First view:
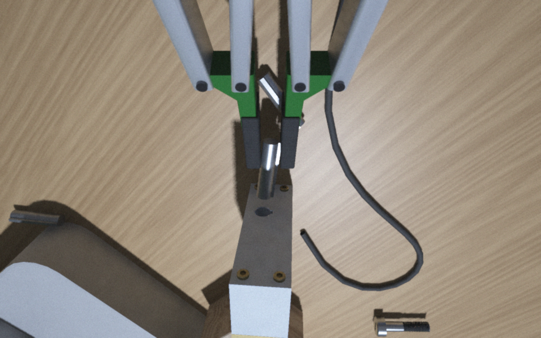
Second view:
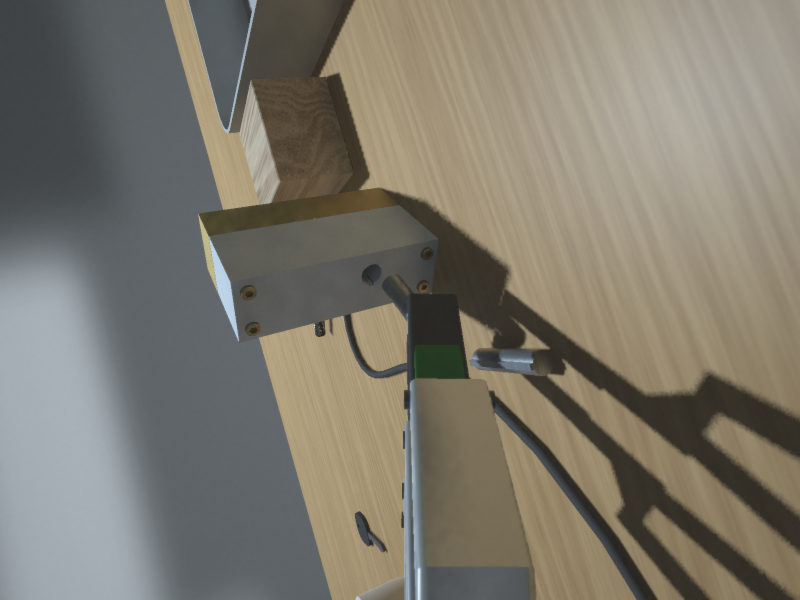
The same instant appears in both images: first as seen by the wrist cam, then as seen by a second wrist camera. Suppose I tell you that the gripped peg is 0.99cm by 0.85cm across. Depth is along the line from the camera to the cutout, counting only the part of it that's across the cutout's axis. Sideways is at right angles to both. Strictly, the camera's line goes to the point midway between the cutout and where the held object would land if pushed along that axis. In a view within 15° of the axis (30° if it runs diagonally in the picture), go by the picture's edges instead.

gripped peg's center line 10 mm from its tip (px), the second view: [403, 298]
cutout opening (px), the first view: [262, 211]
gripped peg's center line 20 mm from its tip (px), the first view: [267, 165]
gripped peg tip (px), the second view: [391, 282]
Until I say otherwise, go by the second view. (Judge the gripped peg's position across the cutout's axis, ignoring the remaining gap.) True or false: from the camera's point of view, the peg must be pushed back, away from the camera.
False
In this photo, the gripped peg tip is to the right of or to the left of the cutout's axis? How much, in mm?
3.7 mm right
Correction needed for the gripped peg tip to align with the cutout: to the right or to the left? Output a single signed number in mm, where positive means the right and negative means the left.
-3.7
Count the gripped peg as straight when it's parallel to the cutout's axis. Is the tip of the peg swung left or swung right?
It's swung right.
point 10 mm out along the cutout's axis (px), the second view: [383, 287]
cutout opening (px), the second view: [372, 274]
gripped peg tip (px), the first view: [263, 195]
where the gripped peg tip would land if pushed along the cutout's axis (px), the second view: [382, 272]
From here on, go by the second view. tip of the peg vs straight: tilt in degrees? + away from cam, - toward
-5°
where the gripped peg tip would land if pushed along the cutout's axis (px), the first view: [263, 206]
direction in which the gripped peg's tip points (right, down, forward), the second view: [-0.47, -0.62, 0.63]
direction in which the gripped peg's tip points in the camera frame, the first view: [-0.12, 0.86, 0.49]
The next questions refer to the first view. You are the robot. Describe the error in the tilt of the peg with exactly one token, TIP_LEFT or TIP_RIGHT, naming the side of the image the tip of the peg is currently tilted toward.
TIP_LEFT
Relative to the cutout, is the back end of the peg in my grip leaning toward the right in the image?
Yes
